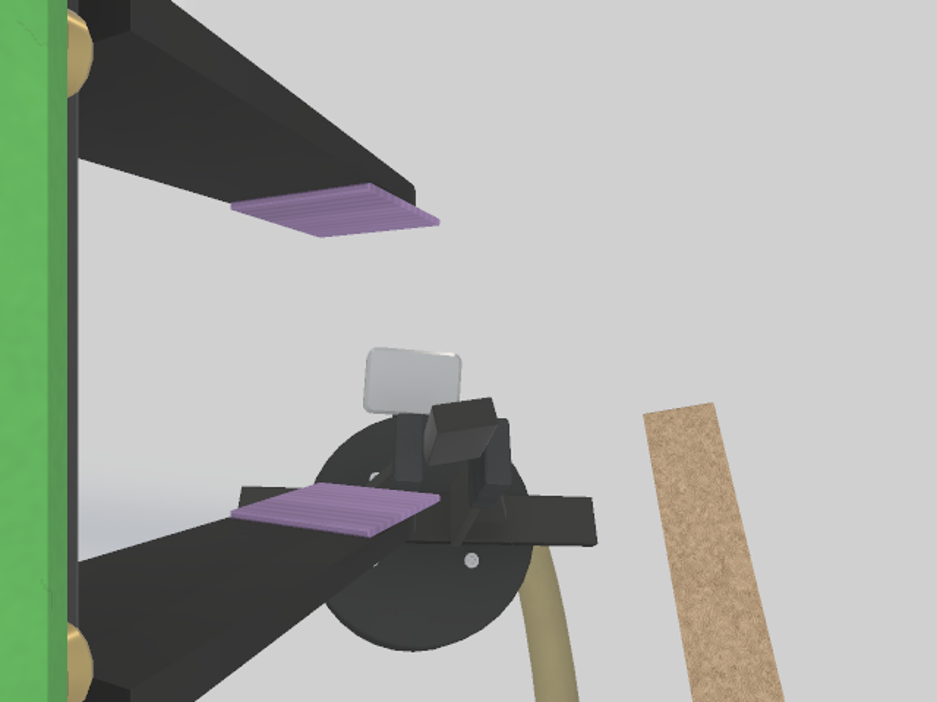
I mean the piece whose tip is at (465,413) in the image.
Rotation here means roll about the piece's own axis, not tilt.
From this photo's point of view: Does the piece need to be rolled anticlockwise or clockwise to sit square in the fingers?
clockwise
